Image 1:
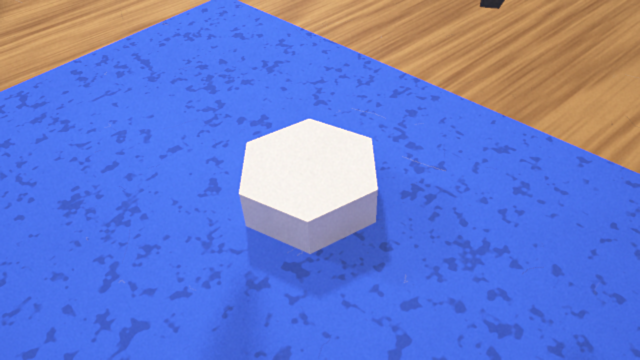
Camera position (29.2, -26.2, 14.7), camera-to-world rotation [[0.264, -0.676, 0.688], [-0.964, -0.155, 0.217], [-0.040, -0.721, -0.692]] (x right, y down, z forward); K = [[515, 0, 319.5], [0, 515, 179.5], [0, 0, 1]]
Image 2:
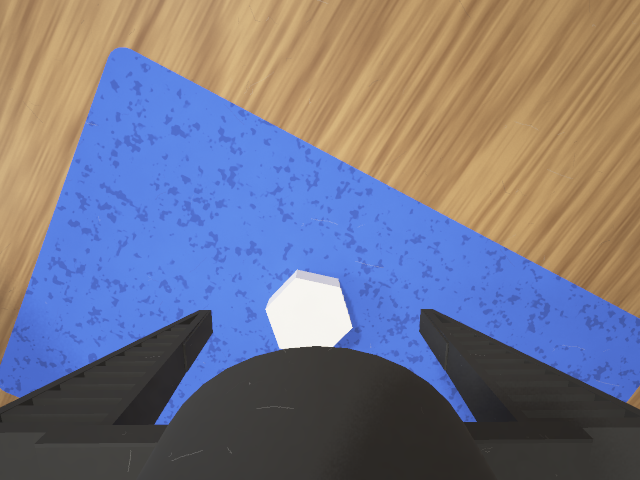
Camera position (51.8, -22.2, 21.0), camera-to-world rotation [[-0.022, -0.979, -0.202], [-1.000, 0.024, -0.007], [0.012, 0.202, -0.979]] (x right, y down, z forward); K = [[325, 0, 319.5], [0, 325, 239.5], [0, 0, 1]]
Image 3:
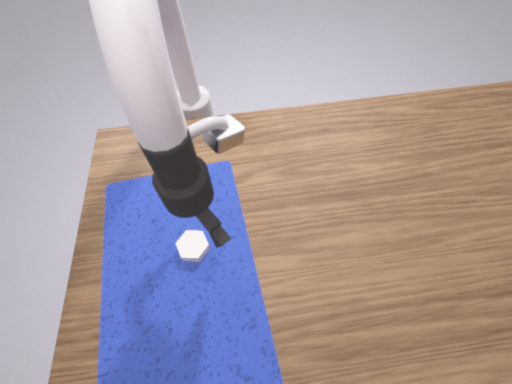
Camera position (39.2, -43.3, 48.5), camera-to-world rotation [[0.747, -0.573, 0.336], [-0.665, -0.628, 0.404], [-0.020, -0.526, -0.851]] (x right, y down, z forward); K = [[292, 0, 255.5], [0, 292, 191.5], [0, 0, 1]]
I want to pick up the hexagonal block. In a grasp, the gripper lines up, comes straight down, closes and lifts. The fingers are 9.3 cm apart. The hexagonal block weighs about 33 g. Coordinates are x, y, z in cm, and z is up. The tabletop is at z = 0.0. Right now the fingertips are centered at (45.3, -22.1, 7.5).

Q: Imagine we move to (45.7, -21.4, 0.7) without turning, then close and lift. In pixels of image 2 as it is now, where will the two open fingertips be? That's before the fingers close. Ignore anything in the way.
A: (234, 269) and (377, 269)

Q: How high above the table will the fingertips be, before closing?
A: 0.7 cm

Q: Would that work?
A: No
